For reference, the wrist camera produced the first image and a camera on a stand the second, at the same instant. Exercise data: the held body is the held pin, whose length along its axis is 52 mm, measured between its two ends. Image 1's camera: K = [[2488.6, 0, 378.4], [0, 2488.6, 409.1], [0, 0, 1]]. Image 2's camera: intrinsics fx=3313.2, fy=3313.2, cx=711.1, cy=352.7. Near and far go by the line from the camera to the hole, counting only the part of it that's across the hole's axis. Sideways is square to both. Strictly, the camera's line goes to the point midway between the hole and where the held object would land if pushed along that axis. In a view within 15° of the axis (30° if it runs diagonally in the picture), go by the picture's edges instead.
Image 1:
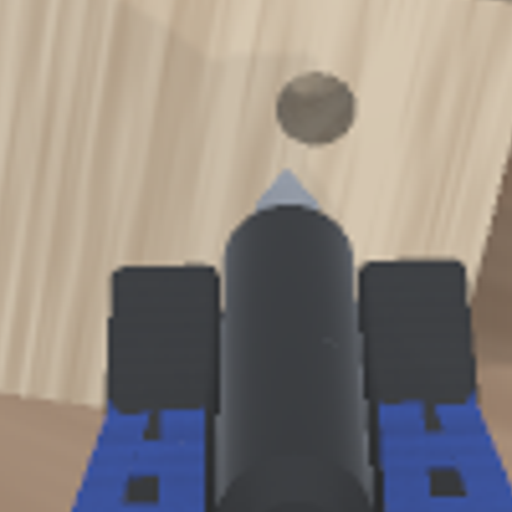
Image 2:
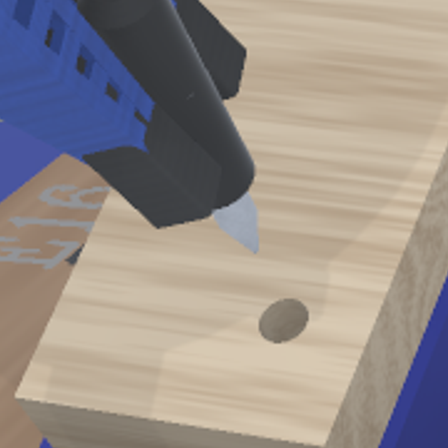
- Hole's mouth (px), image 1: (316, 109)
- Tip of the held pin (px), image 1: (286, 174)
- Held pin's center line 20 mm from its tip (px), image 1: (289, 292)
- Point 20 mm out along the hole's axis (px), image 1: (321, 226)
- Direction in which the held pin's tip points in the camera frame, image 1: [-0.04, -0.50, 0.87]
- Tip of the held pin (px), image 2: (255, 250)
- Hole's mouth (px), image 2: (283, 320)
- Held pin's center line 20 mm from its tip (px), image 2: (204, 154)
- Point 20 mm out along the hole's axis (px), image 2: (227, 229)
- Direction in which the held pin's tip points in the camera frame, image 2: [0.19, 0.53, 0.83]
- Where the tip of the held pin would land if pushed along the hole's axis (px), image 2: (288, 303)
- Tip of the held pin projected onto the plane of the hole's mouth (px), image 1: (285, 108)

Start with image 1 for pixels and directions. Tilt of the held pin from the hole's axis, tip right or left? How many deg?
0 deg

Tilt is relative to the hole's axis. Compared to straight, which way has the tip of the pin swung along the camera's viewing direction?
Away from the camera

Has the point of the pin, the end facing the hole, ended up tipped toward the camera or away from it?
Away from it

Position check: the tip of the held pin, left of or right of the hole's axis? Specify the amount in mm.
Left, 2.5 mm

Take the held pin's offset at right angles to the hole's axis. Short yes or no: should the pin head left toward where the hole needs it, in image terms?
No

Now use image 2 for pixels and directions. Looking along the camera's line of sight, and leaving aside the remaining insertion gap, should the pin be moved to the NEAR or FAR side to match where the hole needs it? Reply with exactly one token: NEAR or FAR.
NEAR

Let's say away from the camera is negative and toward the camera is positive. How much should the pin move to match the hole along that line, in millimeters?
+2.0 mm

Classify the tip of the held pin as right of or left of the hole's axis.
Right

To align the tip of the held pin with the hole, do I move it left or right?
Left
